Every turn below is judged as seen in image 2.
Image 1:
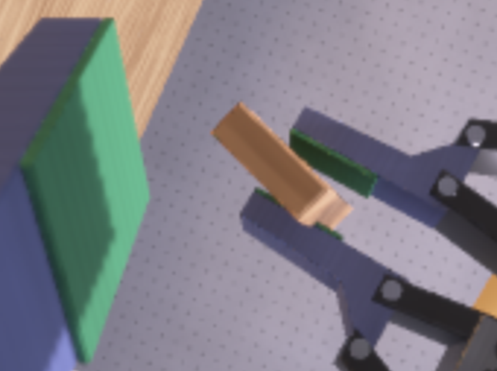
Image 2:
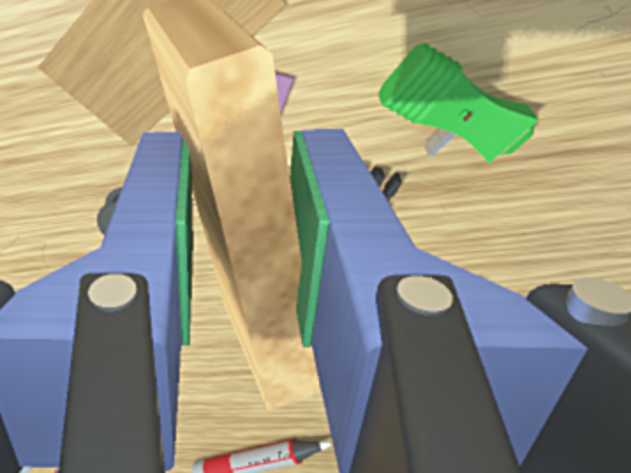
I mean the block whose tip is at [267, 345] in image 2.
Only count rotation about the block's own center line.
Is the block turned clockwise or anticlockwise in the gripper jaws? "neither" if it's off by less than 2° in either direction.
Anticlockwise
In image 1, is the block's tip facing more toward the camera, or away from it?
Toward
